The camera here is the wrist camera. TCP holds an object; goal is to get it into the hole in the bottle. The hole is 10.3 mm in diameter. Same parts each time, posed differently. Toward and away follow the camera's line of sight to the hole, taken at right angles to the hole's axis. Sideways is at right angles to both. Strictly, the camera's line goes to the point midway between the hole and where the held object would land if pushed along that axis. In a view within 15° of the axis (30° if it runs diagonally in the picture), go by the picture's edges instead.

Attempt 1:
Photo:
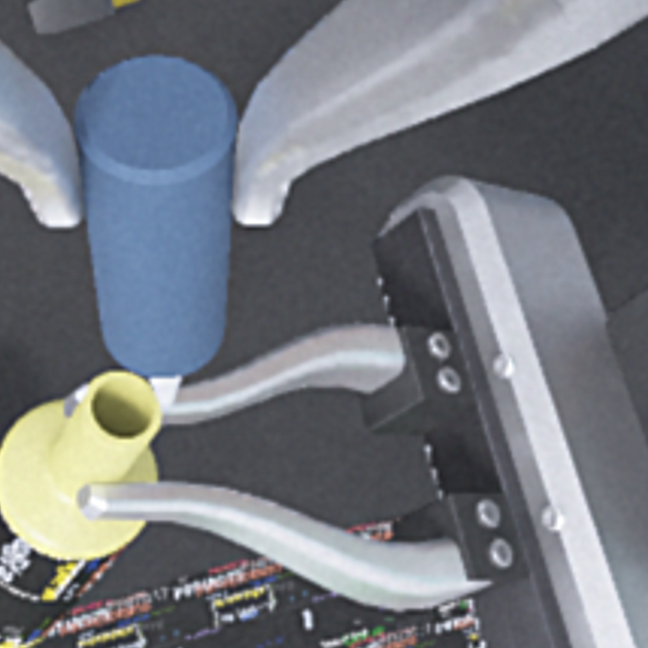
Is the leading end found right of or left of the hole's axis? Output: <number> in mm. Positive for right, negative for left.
5.1
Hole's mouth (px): [122, 409]

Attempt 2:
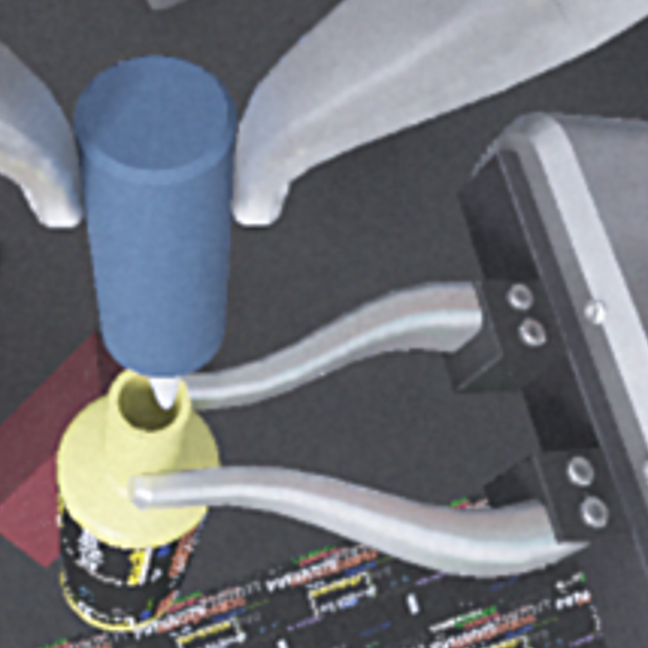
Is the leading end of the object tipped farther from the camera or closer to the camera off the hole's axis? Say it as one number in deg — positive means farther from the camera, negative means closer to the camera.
-1.3
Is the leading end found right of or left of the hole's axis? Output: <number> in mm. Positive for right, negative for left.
2.6
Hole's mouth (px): [149, 401]

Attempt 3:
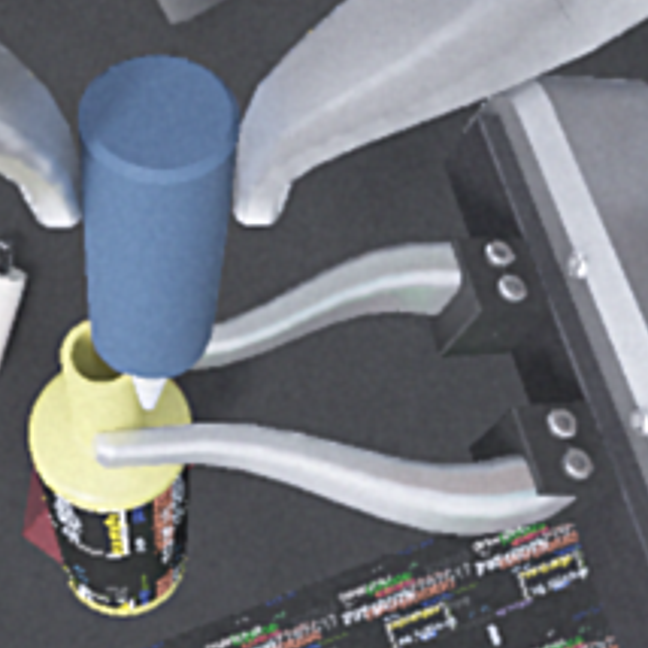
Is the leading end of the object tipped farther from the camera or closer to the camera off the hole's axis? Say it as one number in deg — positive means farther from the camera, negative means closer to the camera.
0.0
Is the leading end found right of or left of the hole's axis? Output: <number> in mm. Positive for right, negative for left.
6.5
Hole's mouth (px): [102, 354]

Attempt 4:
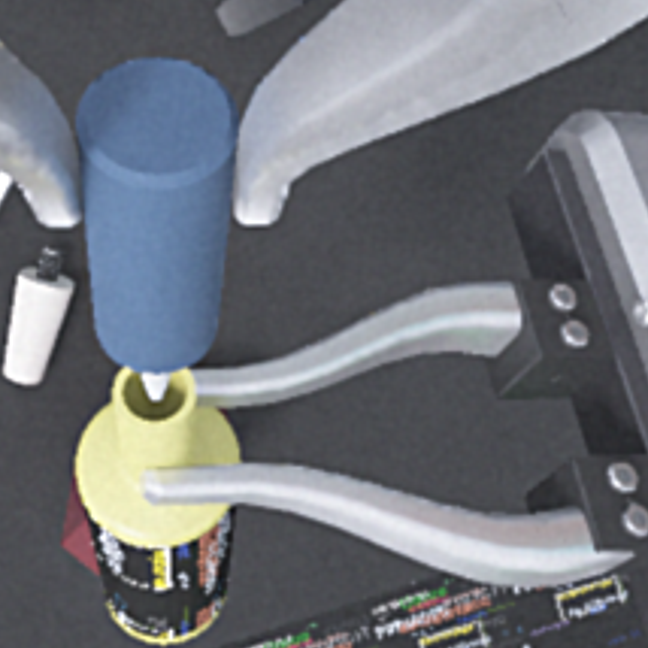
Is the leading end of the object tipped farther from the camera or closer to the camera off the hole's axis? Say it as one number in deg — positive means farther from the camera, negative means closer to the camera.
1.4
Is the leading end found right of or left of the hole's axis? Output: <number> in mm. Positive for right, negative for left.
0.2
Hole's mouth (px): [154, 391]

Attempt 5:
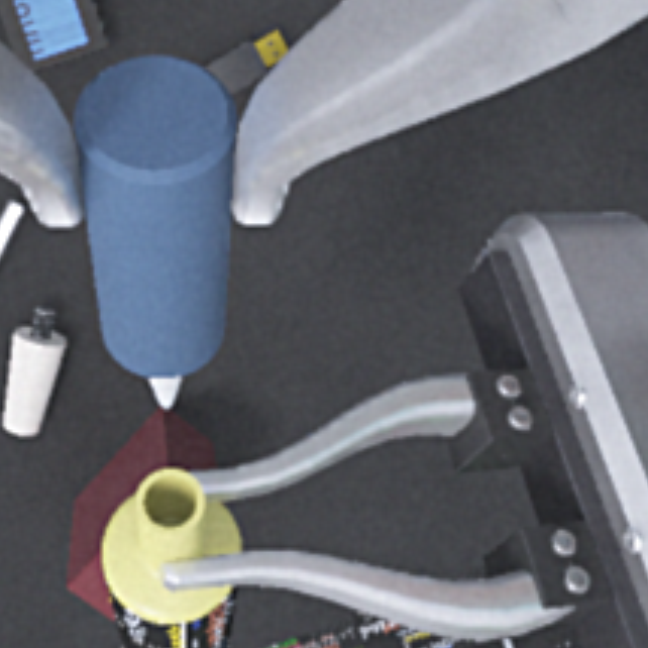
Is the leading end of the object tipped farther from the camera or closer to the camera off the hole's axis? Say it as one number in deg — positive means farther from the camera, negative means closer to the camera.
0.0
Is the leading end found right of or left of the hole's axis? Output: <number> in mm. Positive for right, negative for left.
0.0
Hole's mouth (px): [170, 501]

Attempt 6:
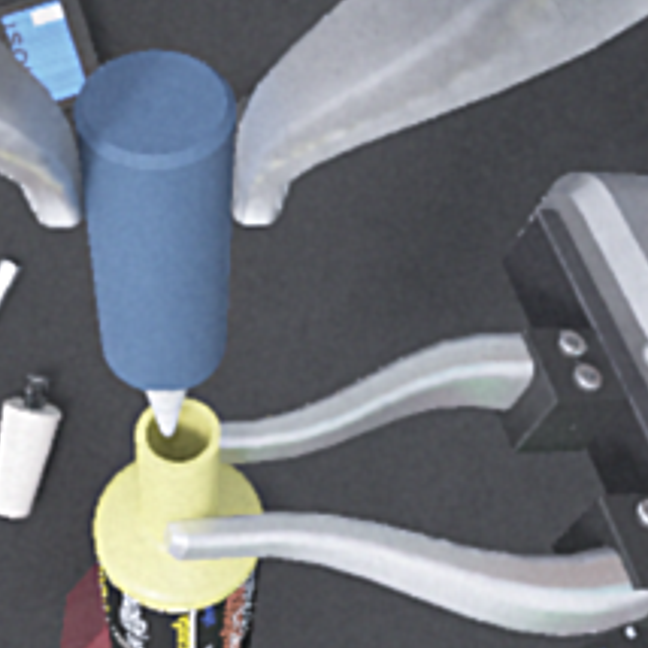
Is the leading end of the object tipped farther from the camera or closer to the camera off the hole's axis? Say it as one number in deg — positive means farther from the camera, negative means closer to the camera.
3.5
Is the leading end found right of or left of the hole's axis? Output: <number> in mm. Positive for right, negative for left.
-1.6
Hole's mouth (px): [178, 433]

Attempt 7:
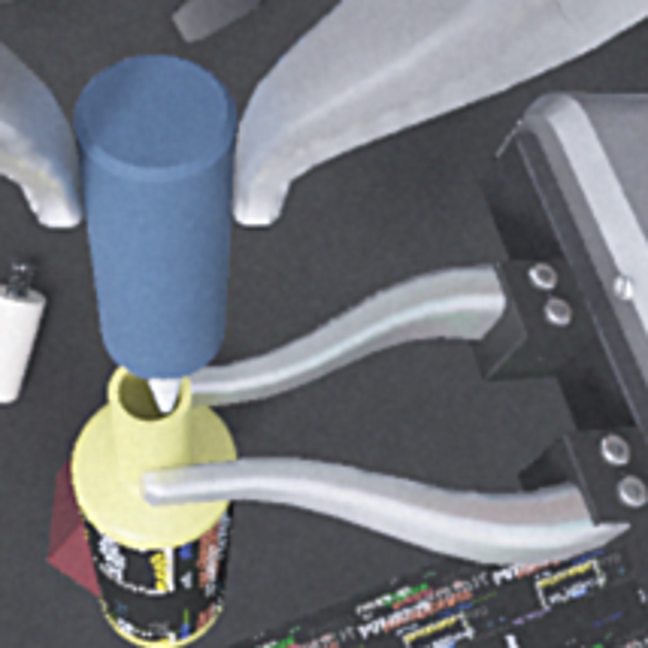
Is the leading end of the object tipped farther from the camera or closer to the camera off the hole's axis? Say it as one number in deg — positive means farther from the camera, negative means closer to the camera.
0.0
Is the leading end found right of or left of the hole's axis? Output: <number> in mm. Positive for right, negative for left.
2.4
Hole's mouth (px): [150, 391]

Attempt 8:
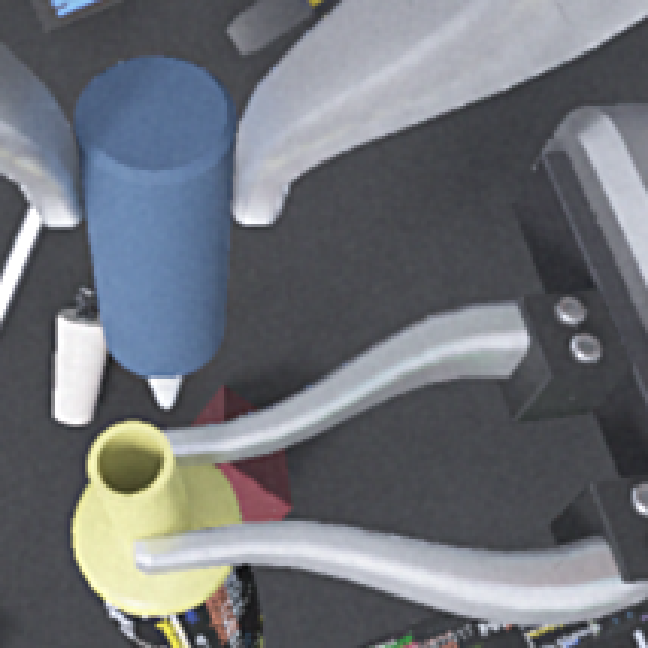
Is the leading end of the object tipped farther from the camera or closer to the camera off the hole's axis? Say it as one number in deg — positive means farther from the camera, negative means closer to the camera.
2.3
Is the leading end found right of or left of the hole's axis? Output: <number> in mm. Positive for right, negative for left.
8.2
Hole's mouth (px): [130, 461]
